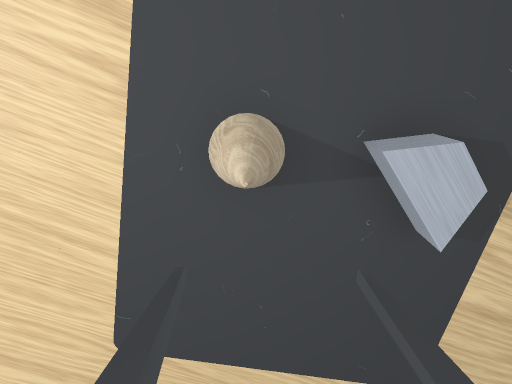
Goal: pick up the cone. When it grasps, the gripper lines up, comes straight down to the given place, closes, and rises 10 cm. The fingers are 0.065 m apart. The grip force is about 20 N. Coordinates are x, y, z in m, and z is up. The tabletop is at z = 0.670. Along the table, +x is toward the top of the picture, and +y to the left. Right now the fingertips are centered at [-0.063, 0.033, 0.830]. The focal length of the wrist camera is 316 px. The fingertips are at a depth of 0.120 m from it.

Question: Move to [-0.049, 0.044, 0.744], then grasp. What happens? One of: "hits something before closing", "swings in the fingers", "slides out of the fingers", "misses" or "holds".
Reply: holds

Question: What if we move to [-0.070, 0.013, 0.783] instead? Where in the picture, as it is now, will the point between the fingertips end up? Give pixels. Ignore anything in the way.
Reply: [304, 235]

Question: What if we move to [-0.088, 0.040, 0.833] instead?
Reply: [256, 335]

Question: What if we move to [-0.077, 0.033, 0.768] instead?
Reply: [264, 234]

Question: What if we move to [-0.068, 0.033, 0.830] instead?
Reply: [271, 286]

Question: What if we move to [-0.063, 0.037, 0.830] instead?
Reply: [263, 275]

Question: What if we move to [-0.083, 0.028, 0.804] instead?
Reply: [279, 279]

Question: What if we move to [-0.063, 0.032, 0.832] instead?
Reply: [275, 277]

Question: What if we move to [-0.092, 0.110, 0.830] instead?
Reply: [82, 338]
